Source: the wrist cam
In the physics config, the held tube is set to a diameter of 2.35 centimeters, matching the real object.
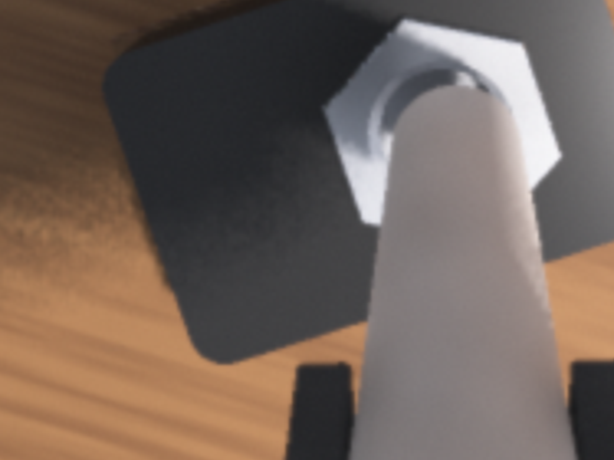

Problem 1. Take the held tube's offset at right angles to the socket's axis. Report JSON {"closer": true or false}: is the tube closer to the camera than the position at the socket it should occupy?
{"closer": true}
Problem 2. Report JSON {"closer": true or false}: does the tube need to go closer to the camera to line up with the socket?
{"closer": false}
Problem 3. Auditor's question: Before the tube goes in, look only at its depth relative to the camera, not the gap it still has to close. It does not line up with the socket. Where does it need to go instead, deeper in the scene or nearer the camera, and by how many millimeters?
Deeper in the scene, 1 mm
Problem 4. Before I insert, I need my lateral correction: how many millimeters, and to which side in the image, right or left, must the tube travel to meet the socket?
3 mm, left
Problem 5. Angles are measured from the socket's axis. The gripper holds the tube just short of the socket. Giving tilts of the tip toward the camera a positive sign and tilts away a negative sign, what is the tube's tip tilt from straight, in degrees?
+2°
